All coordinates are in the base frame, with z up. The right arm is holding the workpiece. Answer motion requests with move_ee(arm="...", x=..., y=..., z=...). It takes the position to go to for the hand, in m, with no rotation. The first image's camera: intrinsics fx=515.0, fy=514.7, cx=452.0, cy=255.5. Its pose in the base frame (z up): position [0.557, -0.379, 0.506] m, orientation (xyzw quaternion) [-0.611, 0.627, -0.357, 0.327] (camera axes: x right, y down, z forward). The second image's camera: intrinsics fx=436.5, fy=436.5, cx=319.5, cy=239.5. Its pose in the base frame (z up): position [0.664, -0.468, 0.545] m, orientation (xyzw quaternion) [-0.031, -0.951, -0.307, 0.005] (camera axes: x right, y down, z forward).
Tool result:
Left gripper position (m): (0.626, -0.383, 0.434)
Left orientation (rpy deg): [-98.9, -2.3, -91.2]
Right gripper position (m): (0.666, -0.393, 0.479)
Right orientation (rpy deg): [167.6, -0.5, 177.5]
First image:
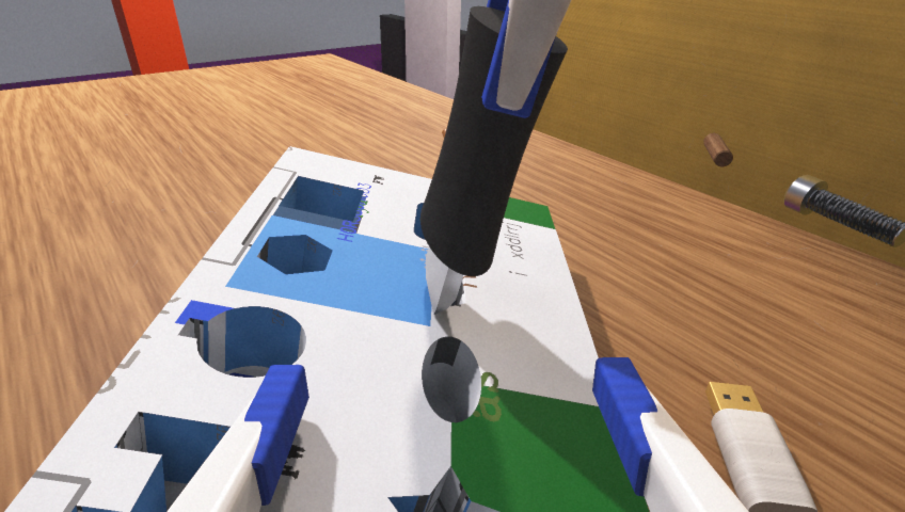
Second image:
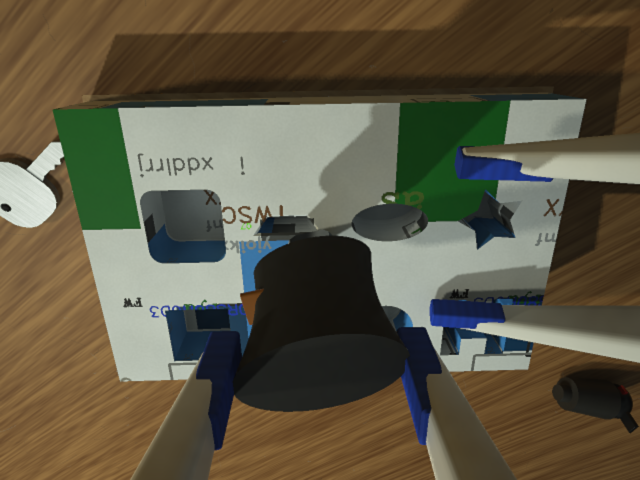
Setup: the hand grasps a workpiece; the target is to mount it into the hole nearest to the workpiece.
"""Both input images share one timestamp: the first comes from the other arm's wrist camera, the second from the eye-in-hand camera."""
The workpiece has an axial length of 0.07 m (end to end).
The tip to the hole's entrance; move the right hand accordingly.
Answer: move_ee(arm="right", x=0.674, y=-0.398, z=0.477)

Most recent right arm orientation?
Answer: [167.6, -0.5, 177.5]
